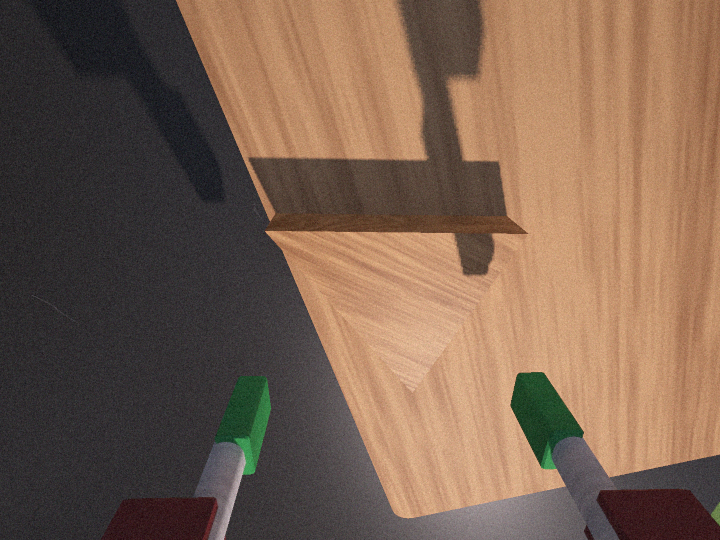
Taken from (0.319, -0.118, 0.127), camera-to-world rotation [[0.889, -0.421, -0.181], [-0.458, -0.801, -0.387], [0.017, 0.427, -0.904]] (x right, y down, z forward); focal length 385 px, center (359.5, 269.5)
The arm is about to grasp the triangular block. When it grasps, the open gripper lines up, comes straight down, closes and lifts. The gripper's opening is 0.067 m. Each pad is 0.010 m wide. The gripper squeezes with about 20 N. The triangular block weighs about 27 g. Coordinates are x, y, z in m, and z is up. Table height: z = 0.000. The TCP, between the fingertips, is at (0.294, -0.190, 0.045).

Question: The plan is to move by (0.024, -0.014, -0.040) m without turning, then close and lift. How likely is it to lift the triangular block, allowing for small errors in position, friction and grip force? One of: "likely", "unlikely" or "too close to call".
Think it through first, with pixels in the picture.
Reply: Open fingertips: (366, 316) and (545, 314)
Their height above the table: 0.005 m
Way in: a finger hits the triangular block at (366, 323).
Answer: unlikely
